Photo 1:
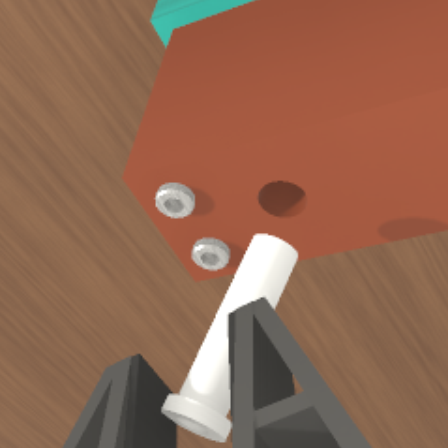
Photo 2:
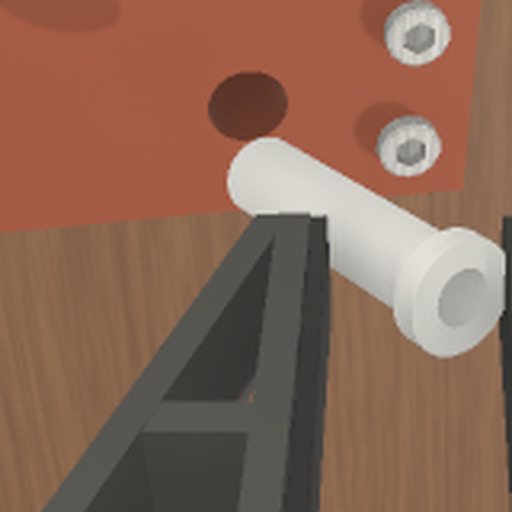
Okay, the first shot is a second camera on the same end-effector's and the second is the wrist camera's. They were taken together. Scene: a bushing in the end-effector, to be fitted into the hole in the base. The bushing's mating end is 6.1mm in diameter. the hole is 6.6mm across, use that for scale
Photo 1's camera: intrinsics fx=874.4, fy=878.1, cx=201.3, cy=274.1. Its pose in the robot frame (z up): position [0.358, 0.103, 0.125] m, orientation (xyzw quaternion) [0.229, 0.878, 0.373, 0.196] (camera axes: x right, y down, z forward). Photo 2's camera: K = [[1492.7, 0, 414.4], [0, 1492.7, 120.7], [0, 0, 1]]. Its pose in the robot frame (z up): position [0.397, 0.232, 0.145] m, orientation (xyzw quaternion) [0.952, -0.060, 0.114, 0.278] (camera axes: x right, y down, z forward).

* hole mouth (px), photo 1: [282, 199]
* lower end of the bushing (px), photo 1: [275, 247]
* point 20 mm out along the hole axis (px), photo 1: [263, 317]
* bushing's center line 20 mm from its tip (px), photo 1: [208, 391]
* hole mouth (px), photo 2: [248, 106]
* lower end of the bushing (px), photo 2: [262, 174]
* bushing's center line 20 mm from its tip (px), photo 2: [420, 272]
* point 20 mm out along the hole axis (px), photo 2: [293, 250]
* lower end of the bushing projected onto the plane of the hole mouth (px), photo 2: [243, 112]
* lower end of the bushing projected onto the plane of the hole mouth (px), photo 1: [283, 196]
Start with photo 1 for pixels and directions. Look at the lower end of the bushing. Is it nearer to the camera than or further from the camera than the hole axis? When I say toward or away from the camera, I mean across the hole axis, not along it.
nearer
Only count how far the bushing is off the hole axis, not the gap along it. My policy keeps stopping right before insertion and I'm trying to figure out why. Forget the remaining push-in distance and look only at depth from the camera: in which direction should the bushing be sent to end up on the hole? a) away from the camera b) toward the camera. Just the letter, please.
a
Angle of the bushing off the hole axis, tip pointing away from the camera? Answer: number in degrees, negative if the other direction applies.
-19.9
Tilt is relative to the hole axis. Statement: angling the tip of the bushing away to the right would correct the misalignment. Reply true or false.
false
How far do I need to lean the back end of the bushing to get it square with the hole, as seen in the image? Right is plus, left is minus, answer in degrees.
14.4°
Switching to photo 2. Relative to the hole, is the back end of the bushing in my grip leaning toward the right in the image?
Yes
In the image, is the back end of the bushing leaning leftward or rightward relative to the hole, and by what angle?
Rightward, 24.1°
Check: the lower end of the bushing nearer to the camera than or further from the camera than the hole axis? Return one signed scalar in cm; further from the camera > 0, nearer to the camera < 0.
0.0
